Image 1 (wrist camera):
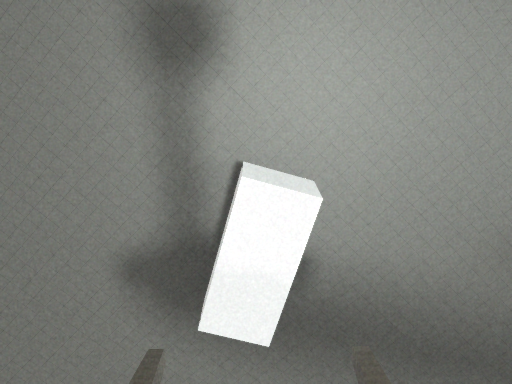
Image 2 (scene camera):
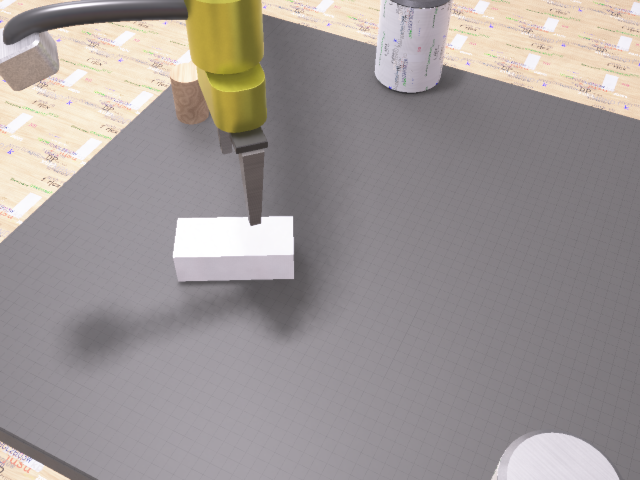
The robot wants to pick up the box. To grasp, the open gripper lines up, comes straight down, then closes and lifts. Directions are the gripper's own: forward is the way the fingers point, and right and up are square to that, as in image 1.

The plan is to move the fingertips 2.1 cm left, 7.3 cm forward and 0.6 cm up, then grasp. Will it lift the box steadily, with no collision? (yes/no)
no

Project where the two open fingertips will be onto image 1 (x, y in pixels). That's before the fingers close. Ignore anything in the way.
(156, 258) and (287, 256)

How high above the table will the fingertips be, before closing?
1.3 cm
